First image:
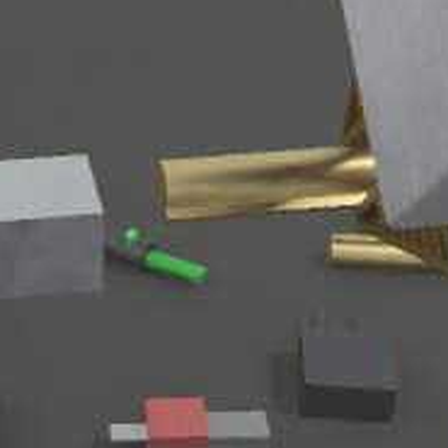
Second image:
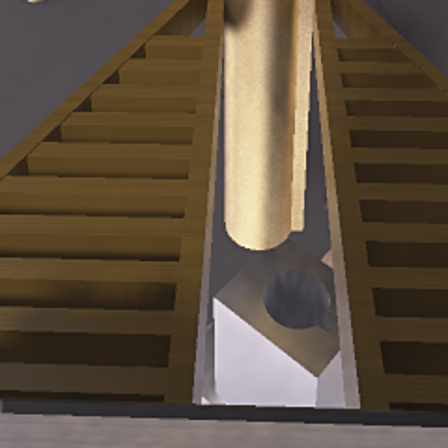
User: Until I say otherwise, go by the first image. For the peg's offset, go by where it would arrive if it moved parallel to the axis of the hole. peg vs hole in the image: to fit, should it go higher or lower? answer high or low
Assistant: low
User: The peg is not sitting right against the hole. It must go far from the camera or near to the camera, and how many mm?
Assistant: Near to the camera, by 4 mm.
